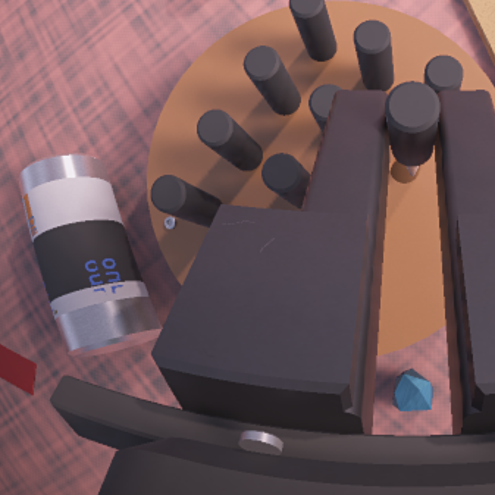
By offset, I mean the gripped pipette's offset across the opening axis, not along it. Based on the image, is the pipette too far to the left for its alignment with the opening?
No
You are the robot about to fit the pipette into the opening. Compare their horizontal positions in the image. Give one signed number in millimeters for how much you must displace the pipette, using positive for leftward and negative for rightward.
+2.7 mm
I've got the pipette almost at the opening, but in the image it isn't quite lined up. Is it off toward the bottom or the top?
bottom
